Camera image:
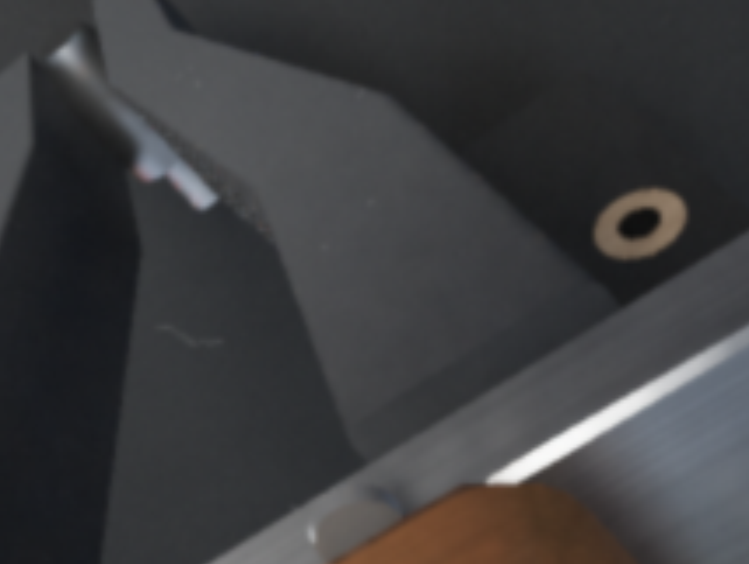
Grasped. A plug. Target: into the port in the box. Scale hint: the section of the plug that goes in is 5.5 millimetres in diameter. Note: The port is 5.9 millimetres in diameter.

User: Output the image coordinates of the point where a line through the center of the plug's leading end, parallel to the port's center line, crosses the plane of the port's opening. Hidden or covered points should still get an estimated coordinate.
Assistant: (333, 325)
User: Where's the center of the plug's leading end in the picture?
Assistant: (211, 197)
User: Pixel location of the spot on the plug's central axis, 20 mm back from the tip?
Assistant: (126, 108)
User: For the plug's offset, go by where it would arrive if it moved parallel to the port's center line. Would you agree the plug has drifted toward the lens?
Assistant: No
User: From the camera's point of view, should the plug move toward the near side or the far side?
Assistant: Toward the near side.
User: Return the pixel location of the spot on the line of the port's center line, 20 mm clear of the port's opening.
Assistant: (561, 124)
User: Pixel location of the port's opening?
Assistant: (639, 223)
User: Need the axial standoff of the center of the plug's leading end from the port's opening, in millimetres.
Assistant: 32
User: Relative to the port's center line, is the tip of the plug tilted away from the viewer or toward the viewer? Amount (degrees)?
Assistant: 0 deg
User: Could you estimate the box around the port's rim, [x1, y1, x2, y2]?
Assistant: [616, 206, 662, 241]
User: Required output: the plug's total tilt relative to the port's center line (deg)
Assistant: 0
